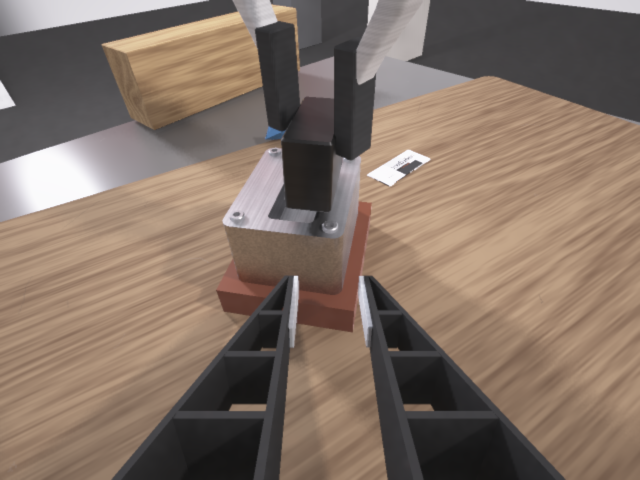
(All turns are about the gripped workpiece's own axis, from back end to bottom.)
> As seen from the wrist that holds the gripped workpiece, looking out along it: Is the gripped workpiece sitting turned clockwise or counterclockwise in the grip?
Counterclockwise

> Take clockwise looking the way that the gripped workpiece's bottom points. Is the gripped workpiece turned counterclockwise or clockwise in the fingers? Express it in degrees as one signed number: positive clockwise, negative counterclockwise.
-32

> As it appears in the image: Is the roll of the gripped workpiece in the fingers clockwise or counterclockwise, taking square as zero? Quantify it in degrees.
32° counterclockwise

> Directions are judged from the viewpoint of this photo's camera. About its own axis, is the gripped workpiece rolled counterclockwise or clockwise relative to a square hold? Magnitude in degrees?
32° counterclockwise
